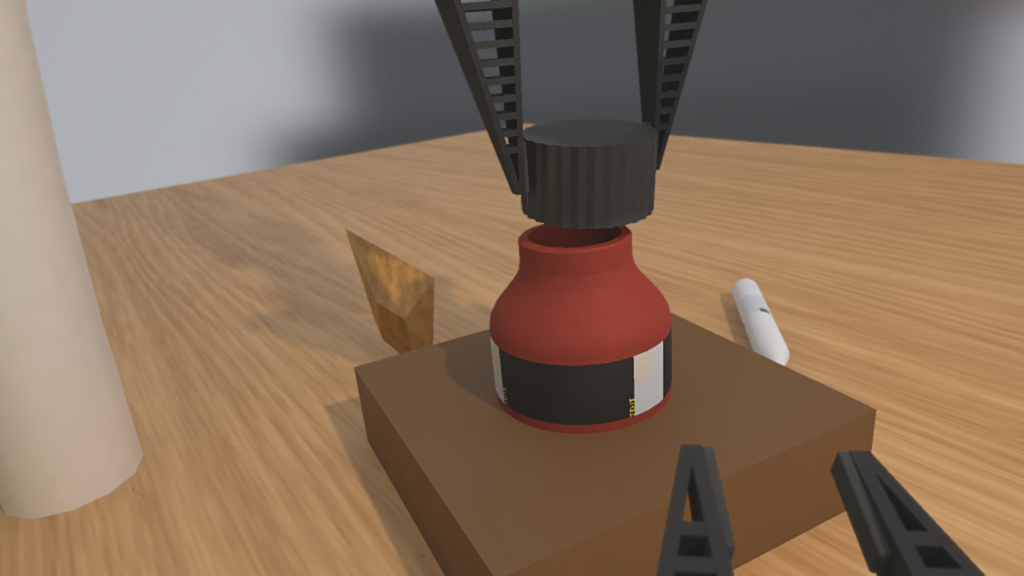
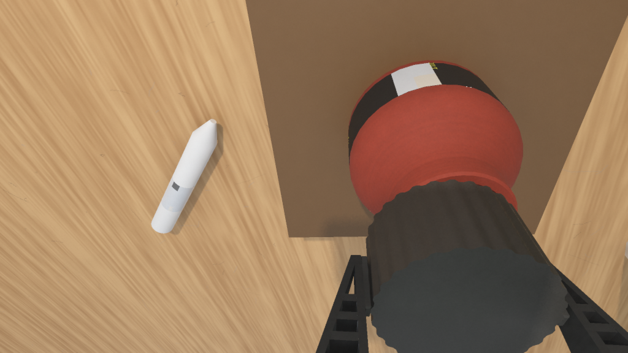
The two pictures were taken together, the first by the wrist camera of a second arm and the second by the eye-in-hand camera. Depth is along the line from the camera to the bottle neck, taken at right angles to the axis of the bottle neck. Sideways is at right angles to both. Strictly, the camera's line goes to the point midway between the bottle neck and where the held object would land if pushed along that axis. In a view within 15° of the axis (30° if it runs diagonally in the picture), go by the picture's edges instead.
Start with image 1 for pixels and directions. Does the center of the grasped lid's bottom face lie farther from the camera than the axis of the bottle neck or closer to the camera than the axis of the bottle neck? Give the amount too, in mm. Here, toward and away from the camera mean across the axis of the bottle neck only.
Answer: farther, 4 mm
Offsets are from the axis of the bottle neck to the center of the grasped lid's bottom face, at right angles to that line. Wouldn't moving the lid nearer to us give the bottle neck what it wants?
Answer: Yes
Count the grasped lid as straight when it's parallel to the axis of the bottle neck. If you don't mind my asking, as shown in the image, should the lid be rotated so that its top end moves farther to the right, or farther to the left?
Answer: Its top end should move 3° farther to the left.
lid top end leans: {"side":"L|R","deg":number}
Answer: {"side":"R","deg":3}
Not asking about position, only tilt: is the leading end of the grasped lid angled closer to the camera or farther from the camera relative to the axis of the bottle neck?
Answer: farther
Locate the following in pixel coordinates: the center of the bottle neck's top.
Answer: (574, 233)
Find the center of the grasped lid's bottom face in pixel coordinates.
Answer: (586, 207)
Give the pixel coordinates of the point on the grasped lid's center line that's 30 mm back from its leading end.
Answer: (587, 132)
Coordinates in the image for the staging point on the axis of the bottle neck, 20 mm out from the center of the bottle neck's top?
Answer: (571, 184)
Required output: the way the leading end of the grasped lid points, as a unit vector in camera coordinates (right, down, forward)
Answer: [0.03, 0.91, 0.41]
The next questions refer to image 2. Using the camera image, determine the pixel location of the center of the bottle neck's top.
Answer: (452, 221)
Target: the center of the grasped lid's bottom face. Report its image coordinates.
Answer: (440, 241)
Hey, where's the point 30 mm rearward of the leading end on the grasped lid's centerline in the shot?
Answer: (463, 314)
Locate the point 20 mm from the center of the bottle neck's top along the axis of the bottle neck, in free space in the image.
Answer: (468, 264)
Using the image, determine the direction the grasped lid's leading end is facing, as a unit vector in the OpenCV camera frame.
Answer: [0.09, -0.53, 0.84]
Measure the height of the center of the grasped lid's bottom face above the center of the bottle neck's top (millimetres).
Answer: 10 mm
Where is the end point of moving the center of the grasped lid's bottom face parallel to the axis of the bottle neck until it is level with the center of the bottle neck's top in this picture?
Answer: (434, 222)
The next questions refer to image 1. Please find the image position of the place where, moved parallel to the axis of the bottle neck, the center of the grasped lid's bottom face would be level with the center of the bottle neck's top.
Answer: (587, 230)
